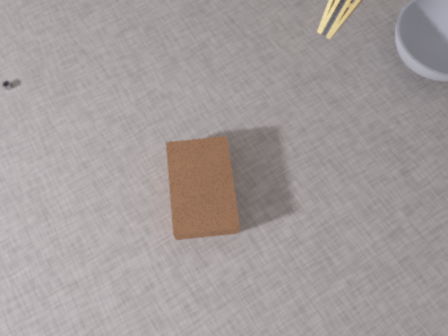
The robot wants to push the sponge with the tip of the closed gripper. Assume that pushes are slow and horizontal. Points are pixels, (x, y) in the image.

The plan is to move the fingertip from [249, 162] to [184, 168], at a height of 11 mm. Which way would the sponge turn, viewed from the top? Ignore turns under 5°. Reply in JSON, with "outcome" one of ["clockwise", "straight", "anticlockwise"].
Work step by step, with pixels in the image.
In the image, it goes mostly left.
The center of mass is at [201, 188].
The push's line passes above the center of mass.
Pushing left, above the center of mass, turns it counterclockwise.
Answer: {"outcome": "anticlockwise"}
